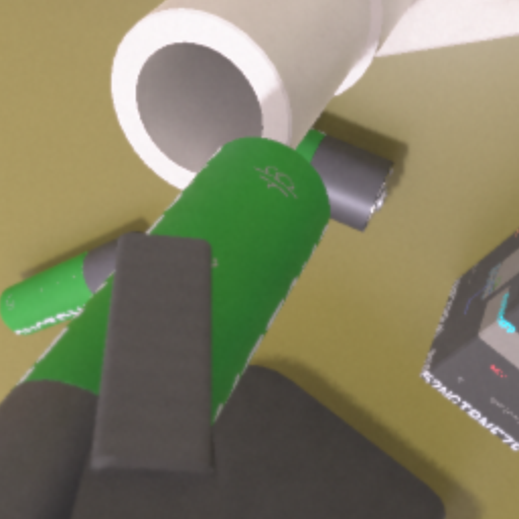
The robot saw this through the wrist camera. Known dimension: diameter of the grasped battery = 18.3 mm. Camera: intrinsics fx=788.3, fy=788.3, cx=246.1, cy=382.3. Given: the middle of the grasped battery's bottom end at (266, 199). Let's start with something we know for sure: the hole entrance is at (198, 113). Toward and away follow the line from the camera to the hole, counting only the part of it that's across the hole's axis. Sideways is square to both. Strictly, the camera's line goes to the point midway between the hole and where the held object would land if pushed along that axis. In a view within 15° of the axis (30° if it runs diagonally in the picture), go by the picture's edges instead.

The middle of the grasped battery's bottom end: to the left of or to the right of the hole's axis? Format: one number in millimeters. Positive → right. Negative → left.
14.7

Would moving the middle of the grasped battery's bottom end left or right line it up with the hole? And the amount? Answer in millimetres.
Left, 14.7 mm

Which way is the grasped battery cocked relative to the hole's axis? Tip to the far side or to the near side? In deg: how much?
0°
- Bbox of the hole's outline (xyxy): [135, 42, 262, 176]
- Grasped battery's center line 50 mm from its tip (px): (71, 472)
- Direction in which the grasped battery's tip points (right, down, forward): [0.38, -0.66, 0.64]
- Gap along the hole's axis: 11.1 mm
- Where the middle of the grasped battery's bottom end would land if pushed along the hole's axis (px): (294, 159)
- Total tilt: 0°
